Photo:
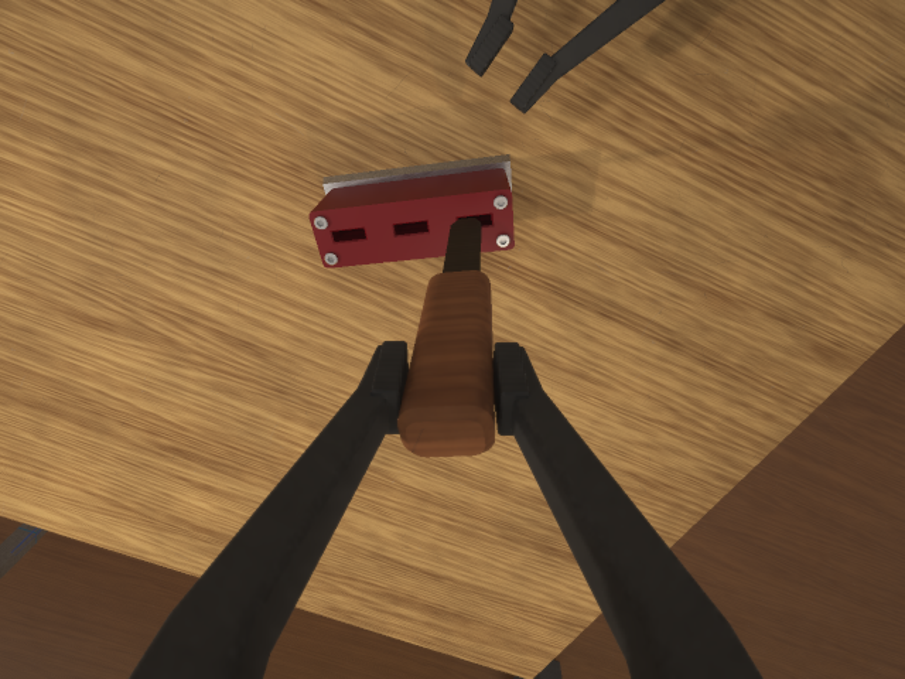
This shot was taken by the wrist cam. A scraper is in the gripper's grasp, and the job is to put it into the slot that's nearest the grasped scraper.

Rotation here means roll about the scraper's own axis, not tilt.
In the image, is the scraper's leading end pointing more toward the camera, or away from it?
away
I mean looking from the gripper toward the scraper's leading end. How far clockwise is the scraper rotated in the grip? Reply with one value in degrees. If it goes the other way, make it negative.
-8
